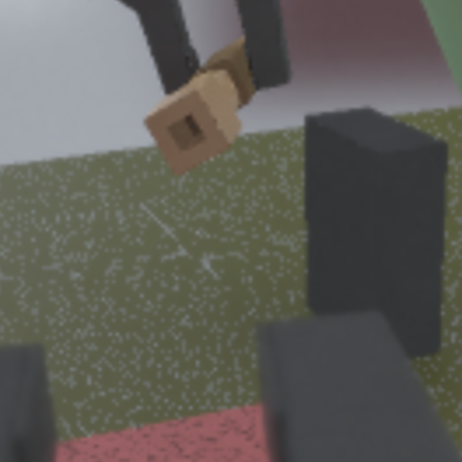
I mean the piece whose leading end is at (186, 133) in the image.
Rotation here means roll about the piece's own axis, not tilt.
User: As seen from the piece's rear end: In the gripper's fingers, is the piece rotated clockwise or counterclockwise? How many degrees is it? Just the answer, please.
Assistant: clockwise, 16°

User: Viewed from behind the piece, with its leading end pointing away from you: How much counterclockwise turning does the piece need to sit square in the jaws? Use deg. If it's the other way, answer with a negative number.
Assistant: 16

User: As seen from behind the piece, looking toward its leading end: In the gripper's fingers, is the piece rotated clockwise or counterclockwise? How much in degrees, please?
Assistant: clockwise, 16°

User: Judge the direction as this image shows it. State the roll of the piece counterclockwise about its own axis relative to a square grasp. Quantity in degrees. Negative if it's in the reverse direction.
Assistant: 16
